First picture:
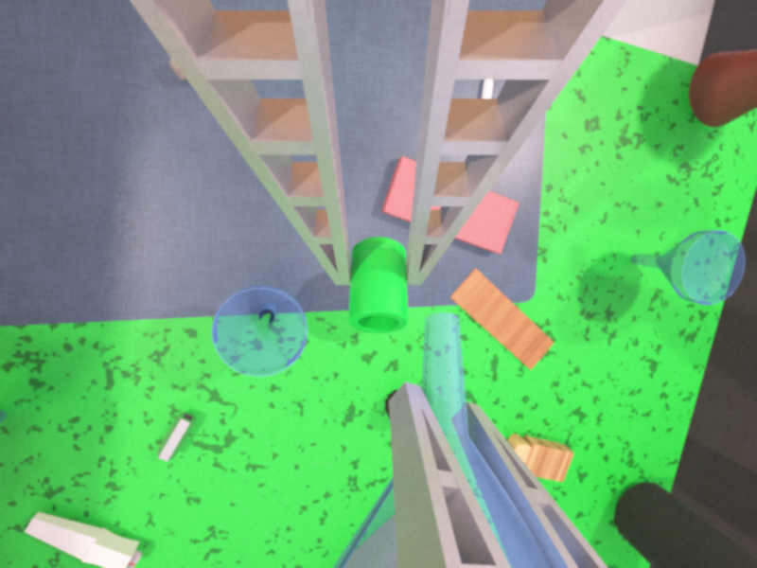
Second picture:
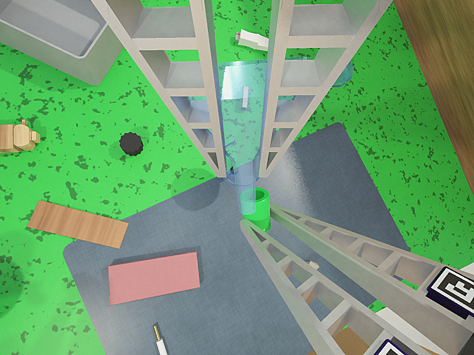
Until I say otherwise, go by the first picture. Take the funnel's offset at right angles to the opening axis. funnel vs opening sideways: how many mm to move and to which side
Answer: 18.0 mm, left
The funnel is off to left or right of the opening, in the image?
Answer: Right
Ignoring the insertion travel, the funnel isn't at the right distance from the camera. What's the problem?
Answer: It's too close to the camera.
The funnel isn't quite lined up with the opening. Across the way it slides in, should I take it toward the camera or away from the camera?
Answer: away
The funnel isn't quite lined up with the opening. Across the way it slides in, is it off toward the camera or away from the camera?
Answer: toward
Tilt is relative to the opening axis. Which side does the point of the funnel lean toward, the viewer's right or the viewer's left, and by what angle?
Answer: The viewer's right, 2.9°
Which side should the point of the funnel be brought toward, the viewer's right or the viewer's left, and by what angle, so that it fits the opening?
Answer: The viewer's left, 2.9°
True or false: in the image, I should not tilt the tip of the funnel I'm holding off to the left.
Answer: False
